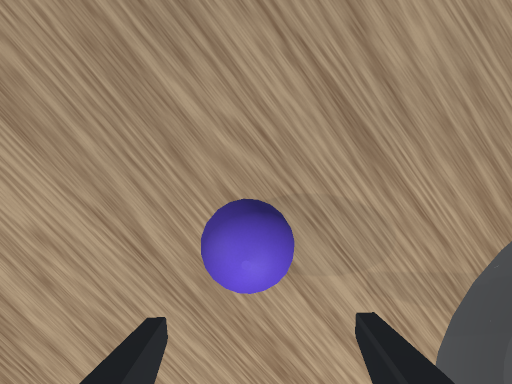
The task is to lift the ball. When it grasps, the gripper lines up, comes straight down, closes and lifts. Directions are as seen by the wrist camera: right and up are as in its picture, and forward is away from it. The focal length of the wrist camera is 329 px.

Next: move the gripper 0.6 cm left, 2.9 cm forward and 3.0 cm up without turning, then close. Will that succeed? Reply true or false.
true

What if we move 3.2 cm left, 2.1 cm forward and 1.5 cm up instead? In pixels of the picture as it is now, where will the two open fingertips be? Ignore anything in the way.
(105, 271) and (264, 268)

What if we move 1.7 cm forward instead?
(178, 310) and (342, 306)

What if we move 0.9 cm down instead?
(167, 353) and (355, 349)

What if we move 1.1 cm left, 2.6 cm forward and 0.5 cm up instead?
(158, 291) and (312, 287)

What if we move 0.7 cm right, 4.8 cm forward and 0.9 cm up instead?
(206, 269) and (339, 266)

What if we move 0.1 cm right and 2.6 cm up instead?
(170, 256) and (359, 251)
